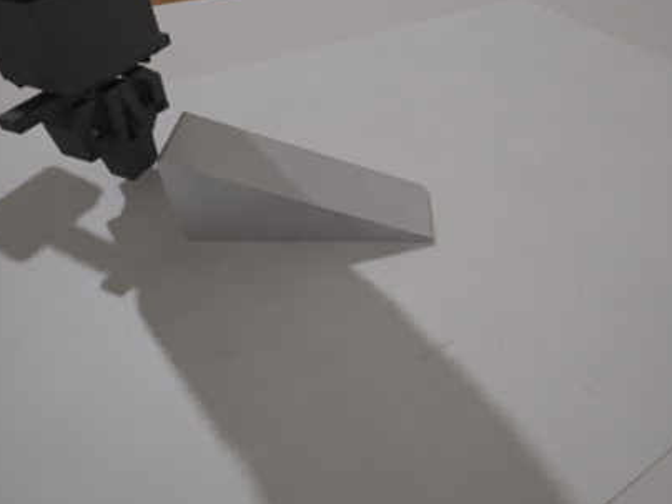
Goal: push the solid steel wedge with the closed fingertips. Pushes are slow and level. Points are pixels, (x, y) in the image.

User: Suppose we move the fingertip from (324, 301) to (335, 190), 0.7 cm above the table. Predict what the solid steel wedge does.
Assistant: It slides, and turns counterclockwise by about 40° (seen from above).
